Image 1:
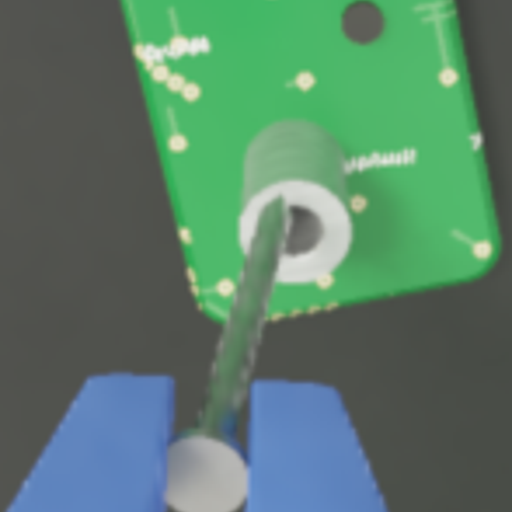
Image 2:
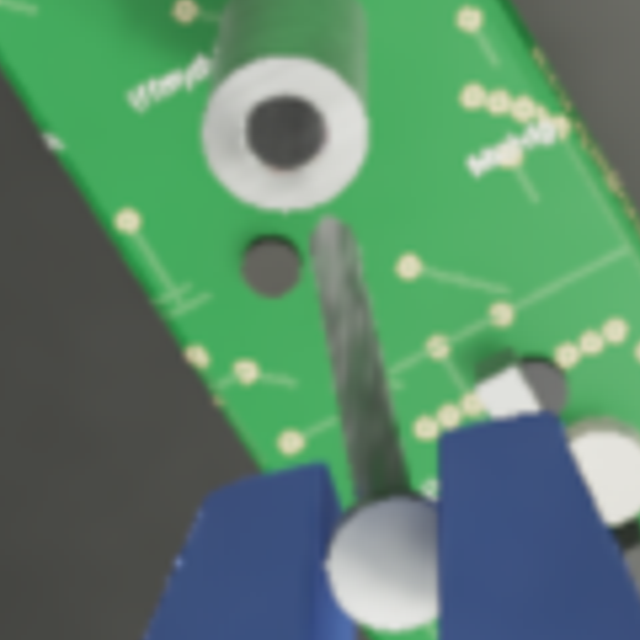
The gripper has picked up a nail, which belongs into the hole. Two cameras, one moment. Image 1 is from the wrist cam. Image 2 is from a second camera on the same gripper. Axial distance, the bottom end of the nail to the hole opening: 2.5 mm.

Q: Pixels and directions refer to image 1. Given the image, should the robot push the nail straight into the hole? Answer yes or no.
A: No. Swing the nail's rear end 7° right and 3° closer to the camera, pivoting on its tip. Shift the nail 0.001 m right and 0.004 m farther from the camera. Then push it straight in.
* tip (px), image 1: [280, 195]
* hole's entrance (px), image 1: [295, 232]
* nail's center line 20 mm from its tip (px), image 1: [245, 323]
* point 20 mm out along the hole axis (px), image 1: [296, 350]
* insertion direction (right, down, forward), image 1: [0.02, -0.31, 0.95]
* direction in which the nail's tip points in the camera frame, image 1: [0.14, -0.35, 0.93]
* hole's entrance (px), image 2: [284, 134]
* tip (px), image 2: [327, 217]
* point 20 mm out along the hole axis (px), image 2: [268, 310]
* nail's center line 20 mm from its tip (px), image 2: [359, 373]
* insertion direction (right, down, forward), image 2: [0.00, -0.25, 0.97]
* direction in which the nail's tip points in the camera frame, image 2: [-0.09, -0.17, 0.98]
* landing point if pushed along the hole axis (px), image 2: [328, 197]
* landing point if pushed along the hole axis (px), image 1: [281, 183]
